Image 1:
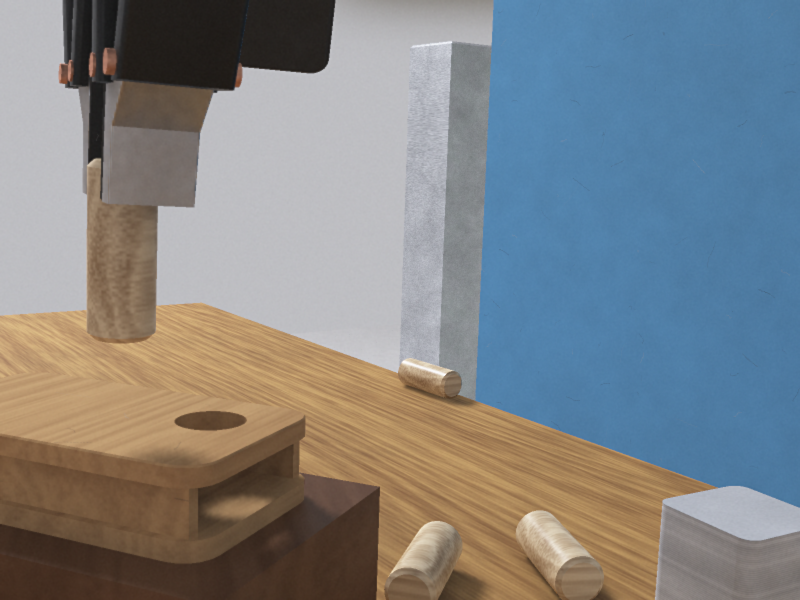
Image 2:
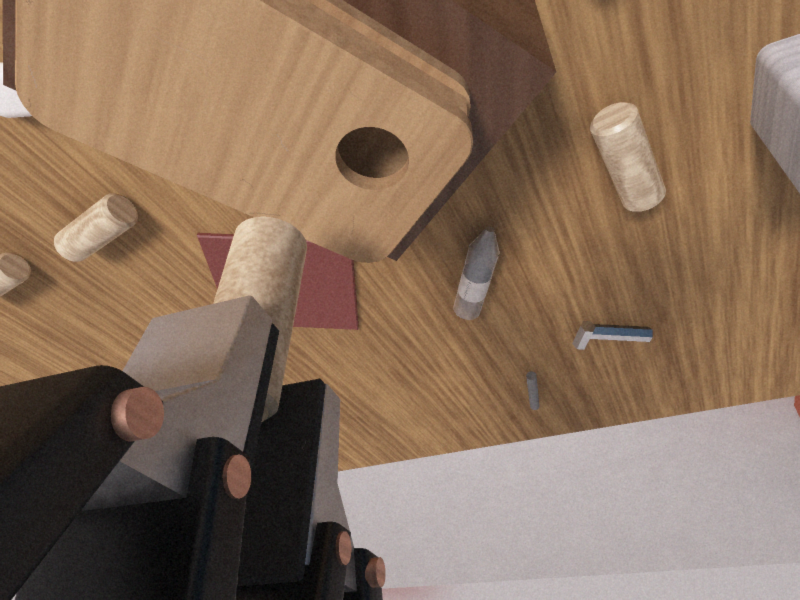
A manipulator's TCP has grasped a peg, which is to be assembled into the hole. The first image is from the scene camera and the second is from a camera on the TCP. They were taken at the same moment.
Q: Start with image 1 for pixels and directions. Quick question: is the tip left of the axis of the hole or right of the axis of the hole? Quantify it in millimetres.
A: 19.1 mm left

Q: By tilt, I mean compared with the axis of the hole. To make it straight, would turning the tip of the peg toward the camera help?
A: Yes

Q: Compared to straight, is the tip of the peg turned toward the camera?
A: No

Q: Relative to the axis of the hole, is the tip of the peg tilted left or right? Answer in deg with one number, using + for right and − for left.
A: -1.2

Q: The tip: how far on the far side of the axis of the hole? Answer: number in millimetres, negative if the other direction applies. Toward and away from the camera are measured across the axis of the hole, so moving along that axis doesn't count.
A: -3.3

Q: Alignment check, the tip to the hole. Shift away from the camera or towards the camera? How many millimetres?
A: 3.3 mm away
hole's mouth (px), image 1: [210, 420]
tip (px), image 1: [121, 336]
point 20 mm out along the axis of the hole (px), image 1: [211, 333]
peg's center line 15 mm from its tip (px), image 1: [122, 268]
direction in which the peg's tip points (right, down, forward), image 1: [-0.07, 0.98, 0.20]
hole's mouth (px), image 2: [372, 160]
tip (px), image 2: [272, 238]
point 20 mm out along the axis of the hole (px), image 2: [363, 221]
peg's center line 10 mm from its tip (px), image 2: [263, 276]
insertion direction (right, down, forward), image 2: [0.05, -0.76, 0.65]
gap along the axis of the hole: 20.0 mm
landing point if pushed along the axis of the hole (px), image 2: [290, 177]
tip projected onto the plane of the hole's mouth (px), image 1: [122, 427]

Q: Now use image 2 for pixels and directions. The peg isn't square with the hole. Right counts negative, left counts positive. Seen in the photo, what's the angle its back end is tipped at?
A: -2.3°
